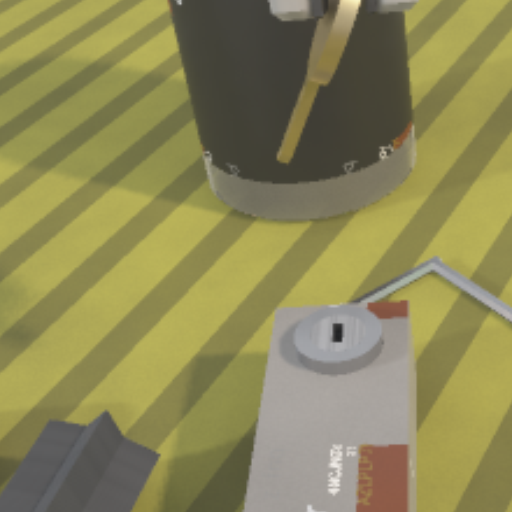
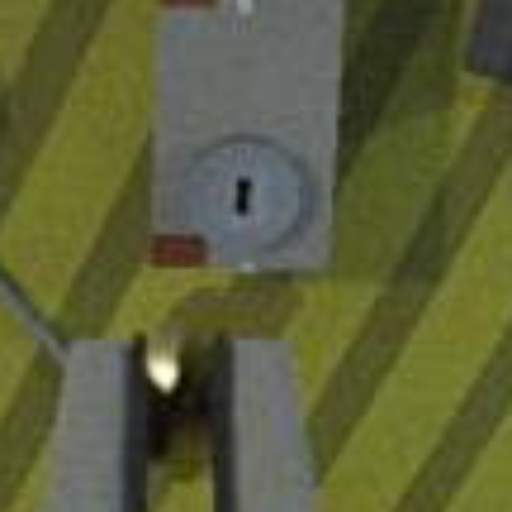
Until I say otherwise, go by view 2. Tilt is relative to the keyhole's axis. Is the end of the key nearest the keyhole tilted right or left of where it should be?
right
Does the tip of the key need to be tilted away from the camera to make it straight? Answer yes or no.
no
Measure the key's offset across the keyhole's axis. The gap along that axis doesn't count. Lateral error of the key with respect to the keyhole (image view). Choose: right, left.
Right
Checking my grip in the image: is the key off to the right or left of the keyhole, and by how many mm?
Right, 5 mm
